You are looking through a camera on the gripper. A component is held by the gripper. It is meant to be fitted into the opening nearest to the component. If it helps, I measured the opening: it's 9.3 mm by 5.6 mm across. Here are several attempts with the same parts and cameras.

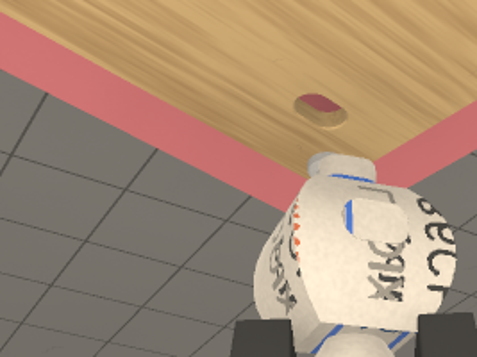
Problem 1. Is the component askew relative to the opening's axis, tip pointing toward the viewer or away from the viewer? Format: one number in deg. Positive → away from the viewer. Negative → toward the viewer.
-5
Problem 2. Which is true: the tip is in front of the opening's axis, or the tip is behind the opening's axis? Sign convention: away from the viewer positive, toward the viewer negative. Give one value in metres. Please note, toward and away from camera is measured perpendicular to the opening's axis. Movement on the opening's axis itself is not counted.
+0.004
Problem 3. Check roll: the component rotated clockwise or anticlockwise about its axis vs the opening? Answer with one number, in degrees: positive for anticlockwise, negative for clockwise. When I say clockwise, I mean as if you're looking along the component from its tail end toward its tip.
+25
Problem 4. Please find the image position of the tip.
[347, 164]

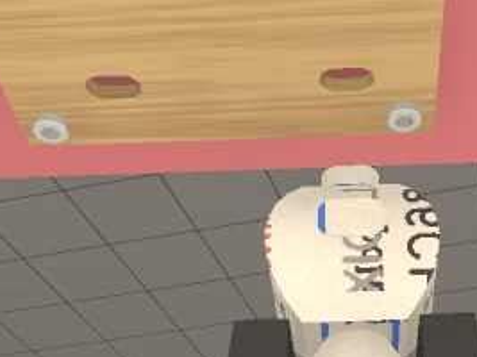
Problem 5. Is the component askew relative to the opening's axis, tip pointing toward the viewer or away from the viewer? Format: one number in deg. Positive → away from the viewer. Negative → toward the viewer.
0
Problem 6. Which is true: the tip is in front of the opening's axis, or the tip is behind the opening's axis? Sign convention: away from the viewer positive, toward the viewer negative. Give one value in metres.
0.000
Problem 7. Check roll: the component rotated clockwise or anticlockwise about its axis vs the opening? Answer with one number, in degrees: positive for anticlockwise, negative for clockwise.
0
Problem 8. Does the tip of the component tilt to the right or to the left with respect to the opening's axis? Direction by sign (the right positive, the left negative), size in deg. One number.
0
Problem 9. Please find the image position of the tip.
[350, 175]

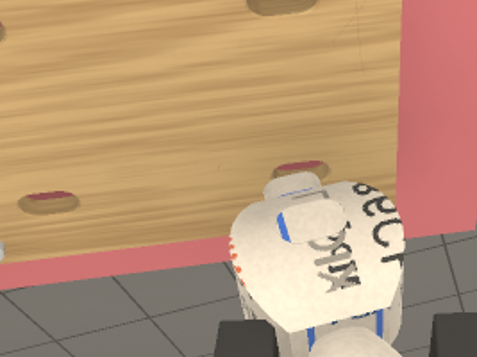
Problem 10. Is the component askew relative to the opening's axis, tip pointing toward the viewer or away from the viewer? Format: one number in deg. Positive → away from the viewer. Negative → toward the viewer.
+1
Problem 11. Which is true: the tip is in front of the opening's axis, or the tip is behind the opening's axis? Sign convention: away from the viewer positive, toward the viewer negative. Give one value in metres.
-0.001
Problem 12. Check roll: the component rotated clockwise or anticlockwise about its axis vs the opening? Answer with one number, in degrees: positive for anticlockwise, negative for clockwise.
0
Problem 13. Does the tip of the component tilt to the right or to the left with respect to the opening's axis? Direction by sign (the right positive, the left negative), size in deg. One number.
-8
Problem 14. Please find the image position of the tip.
[290, 185]

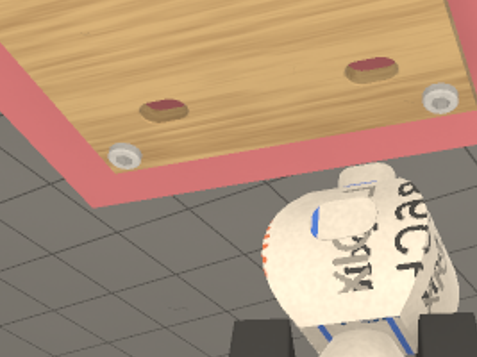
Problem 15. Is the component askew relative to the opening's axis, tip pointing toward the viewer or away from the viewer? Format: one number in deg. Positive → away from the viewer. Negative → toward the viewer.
0
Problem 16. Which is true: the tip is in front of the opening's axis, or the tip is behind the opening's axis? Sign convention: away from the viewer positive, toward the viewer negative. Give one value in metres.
0.000
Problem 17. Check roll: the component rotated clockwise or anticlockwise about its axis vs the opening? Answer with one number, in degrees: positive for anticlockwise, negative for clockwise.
0
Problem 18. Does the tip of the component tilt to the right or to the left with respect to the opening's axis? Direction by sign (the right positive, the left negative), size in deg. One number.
0
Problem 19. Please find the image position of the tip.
[367, 174]

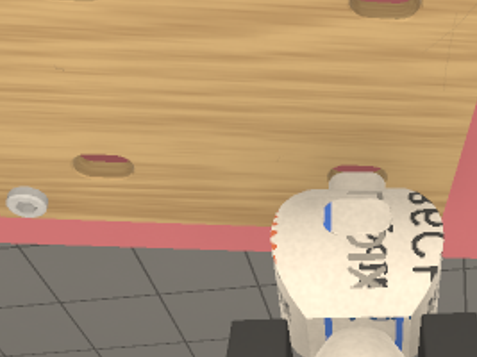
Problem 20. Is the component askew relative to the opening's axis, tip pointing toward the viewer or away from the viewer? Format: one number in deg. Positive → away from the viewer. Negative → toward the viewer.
+3
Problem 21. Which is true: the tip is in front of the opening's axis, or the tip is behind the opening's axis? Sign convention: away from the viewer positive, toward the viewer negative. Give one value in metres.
0.000
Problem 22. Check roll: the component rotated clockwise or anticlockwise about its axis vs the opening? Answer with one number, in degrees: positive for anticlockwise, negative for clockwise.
+7
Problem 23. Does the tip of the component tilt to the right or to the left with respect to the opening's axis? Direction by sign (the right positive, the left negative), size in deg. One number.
+1
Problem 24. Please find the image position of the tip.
[356, 182]

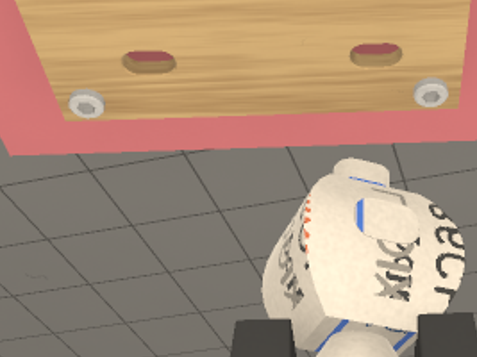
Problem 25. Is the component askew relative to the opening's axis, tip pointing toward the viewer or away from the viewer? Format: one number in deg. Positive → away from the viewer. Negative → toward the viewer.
-3
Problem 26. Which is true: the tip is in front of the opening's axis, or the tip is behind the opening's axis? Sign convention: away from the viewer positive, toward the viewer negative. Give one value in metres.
-0.002
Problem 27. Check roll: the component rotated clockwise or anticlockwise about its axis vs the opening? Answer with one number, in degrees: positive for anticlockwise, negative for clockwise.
-22
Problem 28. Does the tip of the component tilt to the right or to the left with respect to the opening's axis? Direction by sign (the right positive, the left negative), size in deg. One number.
+3
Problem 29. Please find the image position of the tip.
[361, 170]

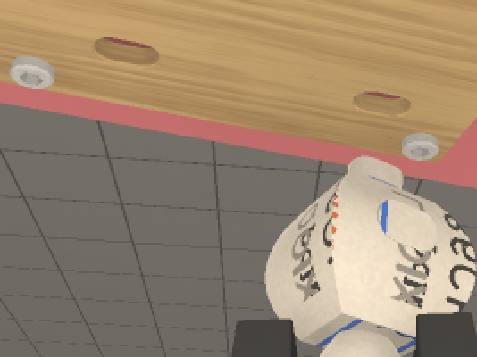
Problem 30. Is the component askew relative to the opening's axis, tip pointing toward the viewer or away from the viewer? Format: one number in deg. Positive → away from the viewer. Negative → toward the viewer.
+6
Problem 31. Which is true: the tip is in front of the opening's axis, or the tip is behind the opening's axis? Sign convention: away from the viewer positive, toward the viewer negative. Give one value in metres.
+0.002
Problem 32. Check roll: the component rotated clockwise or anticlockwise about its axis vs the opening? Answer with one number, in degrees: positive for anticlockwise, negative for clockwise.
-13
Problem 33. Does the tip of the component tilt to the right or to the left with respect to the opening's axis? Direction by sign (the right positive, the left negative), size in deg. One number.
+2
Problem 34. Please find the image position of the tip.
[375, 169]

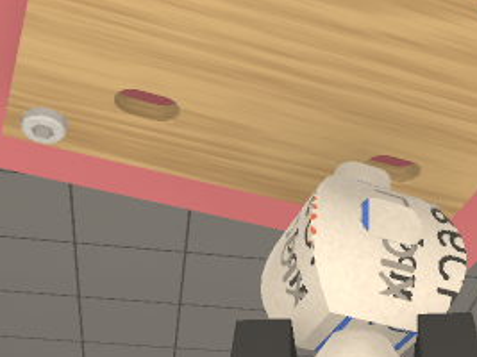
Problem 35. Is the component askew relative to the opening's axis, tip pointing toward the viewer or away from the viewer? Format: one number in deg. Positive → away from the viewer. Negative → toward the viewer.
0
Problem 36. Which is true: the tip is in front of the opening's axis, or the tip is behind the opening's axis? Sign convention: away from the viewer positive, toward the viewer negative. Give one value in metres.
-0.002
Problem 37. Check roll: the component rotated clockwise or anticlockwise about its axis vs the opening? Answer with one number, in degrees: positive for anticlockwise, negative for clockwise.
-1
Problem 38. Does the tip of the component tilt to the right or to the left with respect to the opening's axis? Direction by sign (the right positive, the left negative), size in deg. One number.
+3
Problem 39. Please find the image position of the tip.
[362, 174]
